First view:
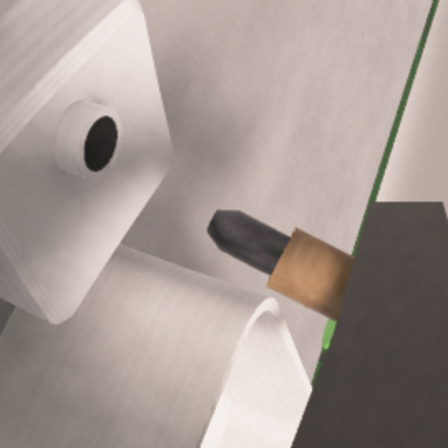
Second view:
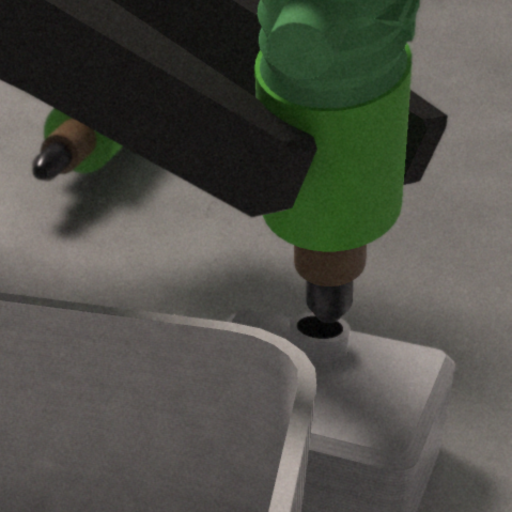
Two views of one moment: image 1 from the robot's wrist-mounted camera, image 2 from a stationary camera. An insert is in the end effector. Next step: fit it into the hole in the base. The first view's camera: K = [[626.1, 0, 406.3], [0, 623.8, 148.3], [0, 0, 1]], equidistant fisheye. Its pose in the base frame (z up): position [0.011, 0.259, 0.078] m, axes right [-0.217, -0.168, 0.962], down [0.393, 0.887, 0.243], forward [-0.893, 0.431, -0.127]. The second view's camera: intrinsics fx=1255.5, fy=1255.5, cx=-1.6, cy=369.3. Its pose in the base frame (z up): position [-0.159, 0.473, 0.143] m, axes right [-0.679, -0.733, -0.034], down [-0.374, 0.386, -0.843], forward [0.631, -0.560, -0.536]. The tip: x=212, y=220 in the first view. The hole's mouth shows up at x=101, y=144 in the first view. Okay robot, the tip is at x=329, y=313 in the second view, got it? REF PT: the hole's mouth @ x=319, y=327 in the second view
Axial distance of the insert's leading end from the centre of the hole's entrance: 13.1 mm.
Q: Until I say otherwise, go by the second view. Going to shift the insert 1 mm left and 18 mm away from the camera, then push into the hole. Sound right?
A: Not yet. Tilt the insert's back end 4 degrees right and 19 degrees away from the camera, pivoting on its tip. Then make that move, and slide it straight in.
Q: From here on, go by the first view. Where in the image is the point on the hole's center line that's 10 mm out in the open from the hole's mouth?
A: x=157, y=161
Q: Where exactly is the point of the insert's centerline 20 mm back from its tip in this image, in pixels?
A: x=322, y=278
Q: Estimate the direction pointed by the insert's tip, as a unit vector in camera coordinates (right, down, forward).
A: [-0.88, -0.47, -0.12]
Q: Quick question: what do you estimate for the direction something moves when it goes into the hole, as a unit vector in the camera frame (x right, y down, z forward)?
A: [-0.96, -0.24, 0.13]
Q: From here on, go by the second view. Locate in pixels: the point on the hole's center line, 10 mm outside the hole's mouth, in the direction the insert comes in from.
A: x=325, y=278
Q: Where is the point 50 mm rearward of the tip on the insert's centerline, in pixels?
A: x=332, y=64
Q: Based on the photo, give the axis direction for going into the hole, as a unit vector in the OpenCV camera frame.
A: [0.03, 0.84, 0.54]
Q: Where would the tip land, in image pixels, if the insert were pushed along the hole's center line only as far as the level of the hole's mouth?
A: x=320, y=381
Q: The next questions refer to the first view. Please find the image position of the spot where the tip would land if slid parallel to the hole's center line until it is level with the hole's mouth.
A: x=144, y=198
